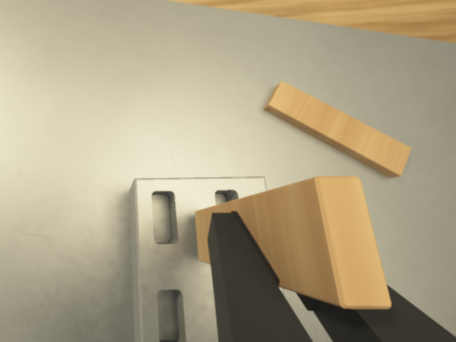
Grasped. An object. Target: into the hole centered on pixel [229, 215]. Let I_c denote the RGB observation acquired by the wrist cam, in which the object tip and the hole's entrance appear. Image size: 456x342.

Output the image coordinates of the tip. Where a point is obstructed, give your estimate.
[205, 235]
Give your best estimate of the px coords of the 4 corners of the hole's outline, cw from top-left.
[214, 190], [237, 189], [244, 243], [220, 243]
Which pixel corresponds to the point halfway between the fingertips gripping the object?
[248, 223]
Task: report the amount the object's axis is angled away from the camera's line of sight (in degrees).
16
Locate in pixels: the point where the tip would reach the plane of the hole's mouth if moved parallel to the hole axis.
[201, 235]
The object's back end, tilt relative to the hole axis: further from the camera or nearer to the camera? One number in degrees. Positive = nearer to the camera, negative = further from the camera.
1
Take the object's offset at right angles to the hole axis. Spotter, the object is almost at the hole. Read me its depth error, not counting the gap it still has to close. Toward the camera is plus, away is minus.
+13.1 mm
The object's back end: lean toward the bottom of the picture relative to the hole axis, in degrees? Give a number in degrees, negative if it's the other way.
0
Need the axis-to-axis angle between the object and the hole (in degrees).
1
